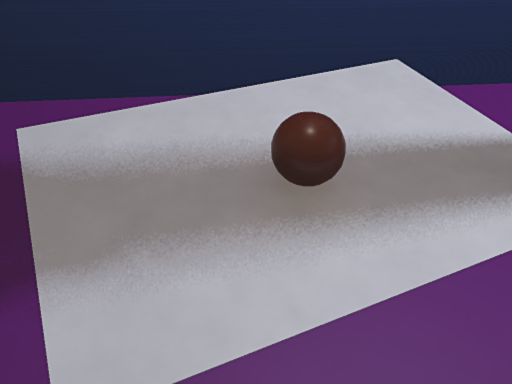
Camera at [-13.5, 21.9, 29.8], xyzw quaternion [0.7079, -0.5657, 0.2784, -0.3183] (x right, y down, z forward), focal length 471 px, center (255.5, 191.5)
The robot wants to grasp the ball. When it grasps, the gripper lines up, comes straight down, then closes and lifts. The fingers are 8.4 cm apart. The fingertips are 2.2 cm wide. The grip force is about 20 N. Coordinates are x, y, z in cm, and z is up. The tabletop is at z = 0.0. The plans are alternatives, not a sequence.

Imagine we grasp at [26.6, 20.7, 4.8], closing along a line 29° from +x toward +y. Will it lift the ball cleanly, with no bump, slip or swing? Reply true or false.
false

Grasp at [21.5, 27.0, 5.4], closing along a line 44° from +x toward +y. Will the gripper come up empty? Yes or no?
Yes
